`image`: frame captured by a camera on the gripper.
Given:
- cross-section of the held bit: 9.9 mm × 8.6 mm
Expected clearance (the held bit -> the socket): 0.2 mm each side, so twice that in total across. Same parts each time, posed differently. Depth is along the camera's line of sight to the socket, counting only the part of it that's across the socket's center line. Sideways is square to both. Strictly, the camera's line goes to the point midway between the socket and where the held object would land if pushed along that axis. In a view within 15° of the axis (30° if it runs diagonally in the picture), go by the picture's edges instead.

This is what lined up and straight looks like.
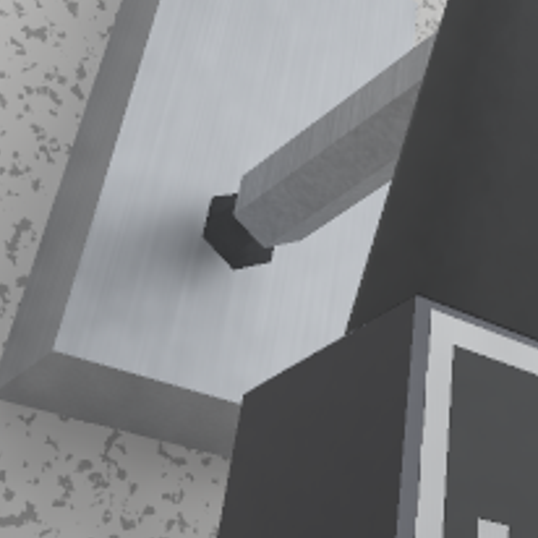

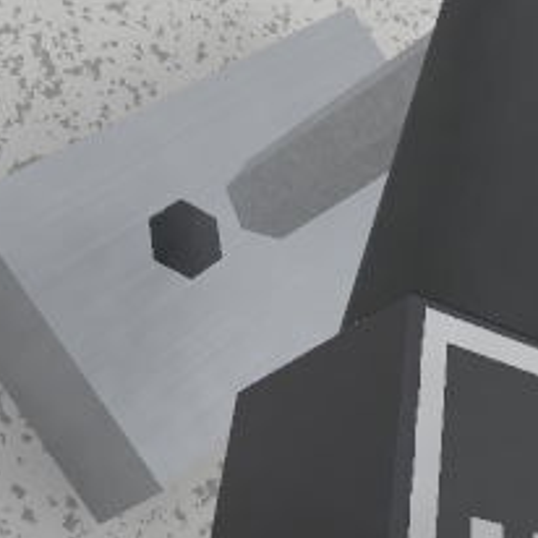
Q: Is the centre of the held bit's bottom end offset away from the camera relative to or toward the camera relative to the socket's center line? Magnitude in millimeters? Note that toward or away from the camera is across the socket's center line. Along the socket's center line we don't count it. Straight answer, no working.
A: toward, 0.7 mm

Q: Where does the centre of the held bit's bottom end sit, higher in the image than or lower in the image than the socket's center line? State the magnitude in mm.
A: lower, 1.6 mm

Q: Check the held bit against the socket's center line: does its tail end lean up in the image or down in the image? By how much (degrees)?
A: down, 1°
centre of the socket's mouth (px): x=186, y=238

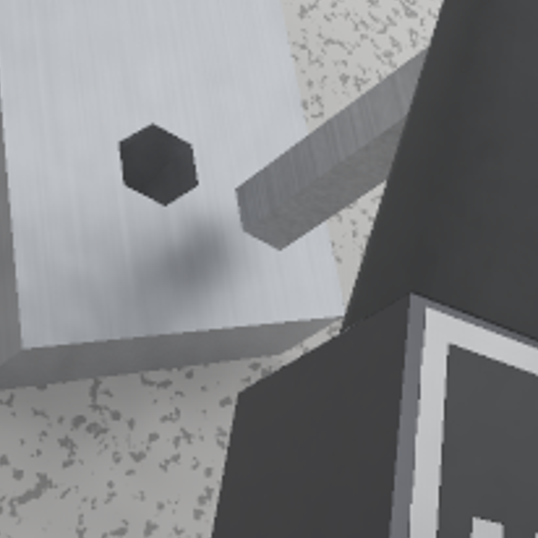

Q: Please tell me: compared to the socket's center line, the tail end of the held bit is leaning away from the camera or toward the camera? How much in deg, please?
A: 0°

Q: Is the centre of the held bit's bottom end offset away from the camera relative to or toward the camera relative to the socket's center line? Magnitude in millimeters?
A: away, 2.4 mm

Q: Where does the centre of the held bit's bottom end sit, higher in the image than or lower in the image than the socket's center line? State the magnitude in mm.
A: lower, 11.9 mm

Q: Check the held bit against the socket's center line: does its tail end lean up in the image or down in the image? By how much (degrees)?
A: 0°
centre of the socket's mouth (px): x=159, y=164

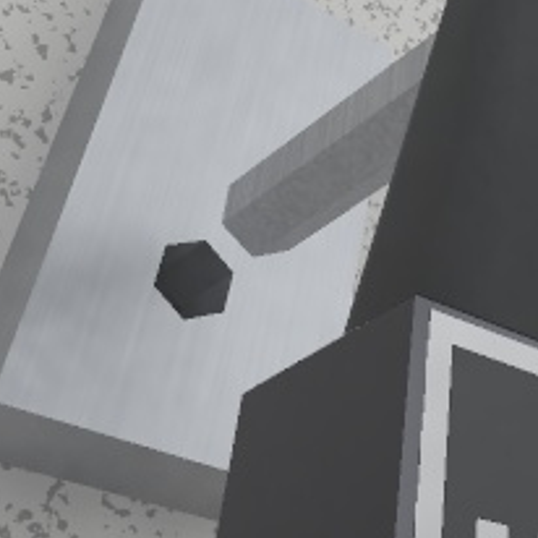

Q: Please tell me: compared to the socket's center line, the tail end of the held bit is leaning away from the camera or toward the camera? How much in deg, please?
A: away, 2°

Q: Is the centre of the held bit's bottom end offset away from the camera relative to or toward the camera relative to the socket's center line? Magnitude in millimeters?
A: away, 1.6 mm

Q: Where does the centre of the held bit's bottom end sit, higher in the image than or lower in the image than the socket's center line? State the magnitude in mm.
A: higher, 1.5 mm

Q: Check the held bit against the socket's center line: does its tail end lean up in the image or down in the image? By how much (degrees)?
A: 0°
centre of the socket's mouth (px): x=194, y=278

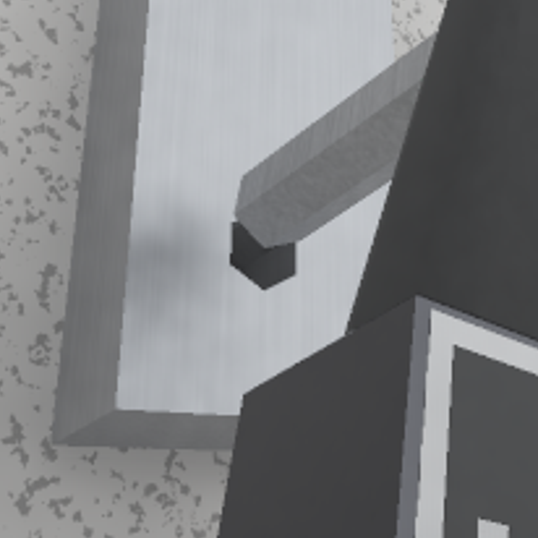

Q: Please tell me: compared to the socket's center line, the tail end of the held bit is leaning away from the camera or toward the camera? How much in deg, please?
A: away, 1°

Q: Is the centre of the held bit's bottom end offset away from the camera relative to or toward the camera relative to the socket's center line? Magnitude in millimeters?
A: toward, 3.4 mm

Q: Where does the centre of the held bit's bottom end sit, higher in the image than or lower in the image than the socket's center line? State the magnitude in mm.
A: higher, 3.5 mm

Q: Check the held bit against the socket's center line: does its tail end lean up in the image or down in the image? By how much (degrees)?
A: up, 2°
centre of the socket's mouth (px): x=264, y=248

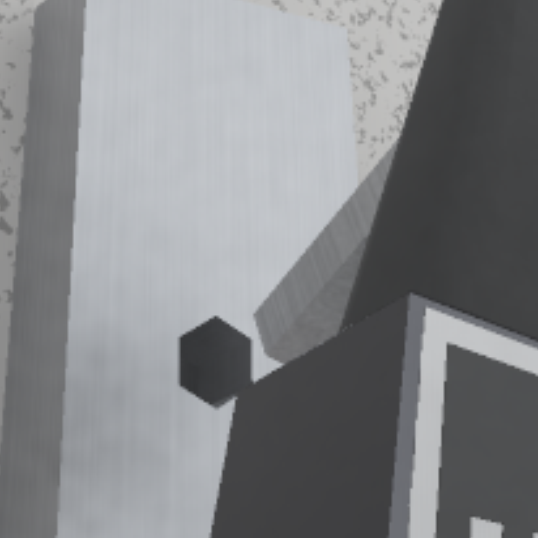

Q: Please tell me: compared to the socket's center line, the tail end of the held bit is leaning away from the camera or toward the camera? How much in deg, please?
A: away, 10°

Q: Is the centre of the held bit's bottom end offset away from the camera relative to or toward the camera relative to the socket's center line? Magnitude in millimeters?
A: toward, 0.6 mm

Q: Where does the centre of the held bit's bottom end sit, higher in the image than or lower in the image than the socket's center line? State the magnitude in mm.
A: lower, 1.4 mm

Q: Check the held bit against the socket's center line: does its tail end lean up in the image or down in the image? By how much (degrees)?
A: up, 19°
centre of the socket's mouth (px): x=216, y=361

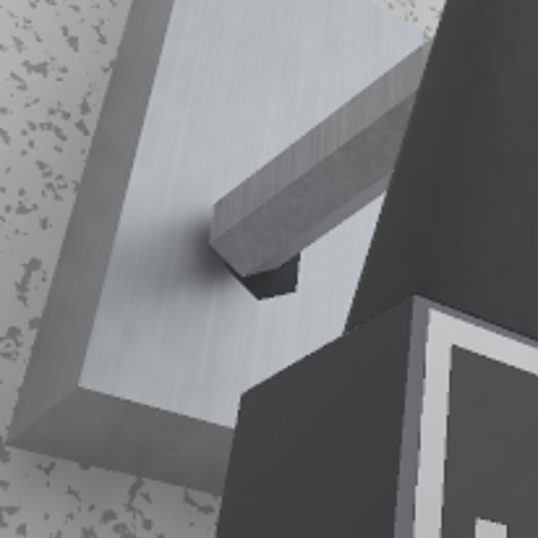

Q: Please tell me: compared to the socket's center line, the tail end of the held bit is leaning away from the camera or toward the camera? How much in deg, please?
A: away, 2°

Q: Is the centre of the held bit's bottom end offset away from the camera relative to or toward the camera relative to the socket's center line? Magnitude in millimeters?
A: toward, 1.6 mm

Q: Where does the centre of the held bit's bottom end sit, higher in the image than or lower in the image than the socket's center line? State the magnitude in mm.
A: higher, 3.2 mm

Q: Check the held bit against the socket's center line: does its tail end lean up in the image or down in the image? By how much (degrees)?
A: down, 2°
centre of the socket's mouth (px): x=264, y=259

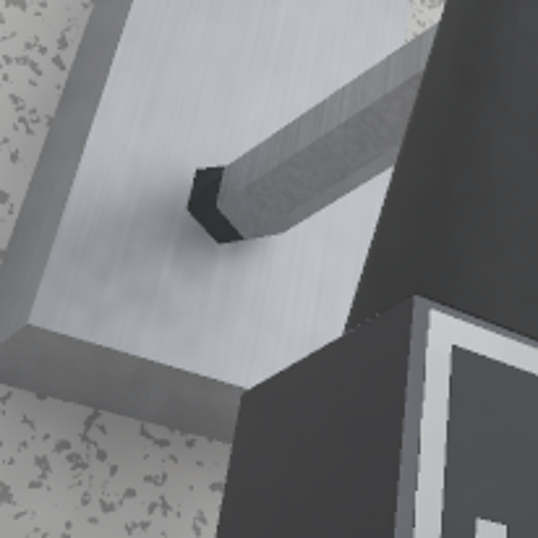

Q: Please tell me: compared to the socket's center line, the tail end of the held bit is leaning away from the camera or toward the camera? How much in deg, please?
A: away, 1°

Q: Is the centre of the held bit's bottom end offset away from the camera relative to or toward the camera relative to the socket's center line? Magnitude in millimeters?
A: away, 1.5 mm

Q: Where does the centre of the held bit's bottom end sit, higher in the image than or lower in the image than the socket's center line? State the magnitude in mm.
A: lower, 1.5 mm

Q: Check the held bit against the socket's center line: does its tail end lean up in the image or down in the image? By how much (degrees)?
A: down, 2°
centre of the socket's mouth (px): x=227, y=203
